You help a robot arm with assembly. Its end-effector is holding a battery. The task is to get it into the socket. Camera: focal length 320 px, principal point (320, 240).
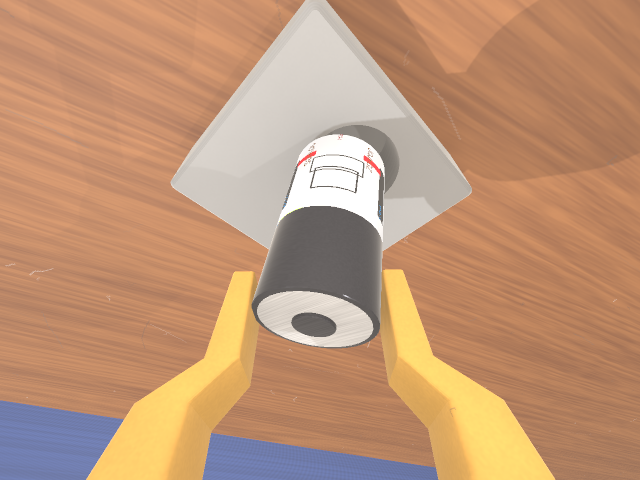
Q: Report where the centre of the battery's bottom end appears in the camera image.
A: (340, 173)
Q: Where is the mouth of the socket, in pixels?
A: (353, 169)
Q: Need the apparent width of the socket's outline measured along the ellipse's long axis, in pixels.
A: 92 px
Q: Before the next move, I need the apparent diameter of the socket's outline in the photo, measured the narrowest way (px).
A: 80 px
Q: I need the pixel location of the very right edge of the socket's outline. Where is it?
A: (399, 162)
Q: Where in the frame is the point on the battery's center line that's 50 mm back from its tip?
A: (320, 286)
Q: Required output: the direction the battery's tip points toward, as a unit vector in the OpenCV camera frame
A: [0.15, -0.76, 0.64]
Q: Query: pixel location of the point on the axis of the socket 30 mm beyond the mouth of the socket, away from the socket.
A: (361, 216)
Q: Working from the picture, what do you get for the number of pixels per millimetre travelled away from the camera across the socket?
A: 2.3
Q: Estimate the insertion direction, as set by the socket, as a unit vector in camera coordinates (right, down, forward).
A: [-0.01, -0.67, 0.74]
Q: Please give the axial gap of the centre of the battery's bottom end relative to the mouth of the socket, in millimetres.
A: 4.6 mm
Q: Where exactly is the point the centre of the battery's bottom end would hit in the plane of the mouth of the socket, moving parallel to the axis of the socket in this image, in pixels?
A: (339, 167)
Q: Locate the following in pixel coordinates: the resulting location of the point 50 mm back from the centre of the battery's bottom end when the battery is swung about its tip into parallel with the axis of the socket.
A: (350, 272)
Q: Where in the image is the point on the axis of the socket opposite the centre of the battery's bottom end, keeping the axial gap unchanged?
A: (354, 175)
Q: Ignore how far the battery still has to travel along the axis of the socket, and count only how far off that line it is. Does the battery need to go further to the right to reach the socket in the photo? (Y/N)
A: Y
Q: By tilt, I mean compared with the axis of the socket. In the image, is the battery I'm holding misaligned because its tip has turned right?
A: Yes
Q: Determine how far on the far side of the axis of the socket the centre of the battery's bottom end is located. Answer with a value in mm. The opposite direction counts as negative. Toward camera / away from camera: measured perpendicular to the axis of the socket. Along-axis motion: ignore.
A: -1.9
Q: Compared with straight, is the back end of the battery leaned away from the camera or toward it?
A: Away from the camera
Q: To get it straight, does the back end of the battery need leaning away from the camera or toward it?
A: Toward the camera
